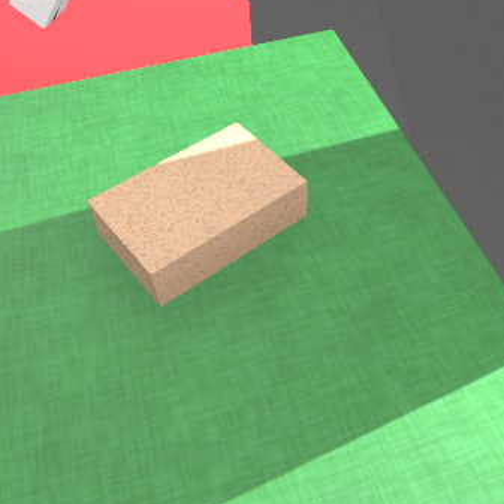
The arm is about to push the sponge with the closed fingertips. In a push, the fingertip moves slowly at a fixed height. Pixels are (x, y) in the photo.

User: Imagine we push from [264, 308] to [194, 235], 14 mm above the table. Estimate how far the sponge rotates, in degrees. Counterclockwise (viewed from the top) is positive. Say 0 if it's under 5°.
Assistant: -13
